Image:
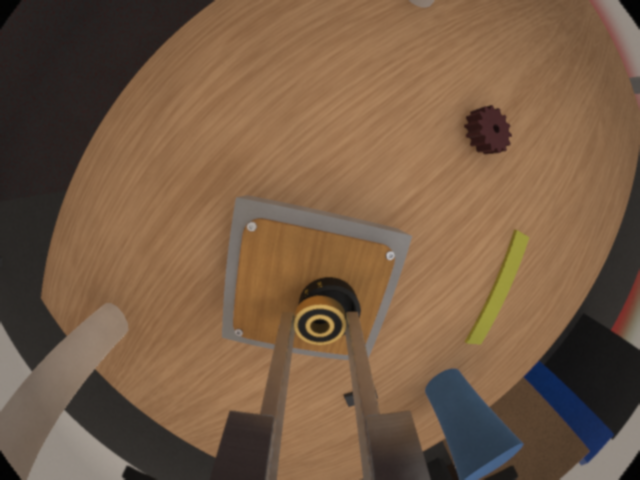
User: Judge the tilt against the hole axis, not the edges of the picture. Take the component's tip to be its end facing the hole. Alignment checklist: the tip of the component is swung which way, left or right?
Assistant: right
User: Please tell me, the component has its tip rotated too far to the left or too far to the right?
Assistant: Too far to the right.
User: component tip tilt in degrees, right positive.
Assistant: 3.5
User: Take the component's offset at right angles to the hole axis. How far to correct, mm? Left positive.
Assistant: -6.3 mm
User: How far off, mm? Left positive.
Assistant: 6.3 mm
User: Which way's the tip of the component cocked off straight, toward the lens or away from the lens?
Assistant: Toward
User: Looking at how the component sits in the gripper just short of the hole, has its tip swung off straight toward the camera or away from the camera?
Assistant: Its tip has swung 5.0° toward the camera.
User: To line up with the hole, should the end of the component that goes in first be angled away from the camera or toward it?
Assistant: away
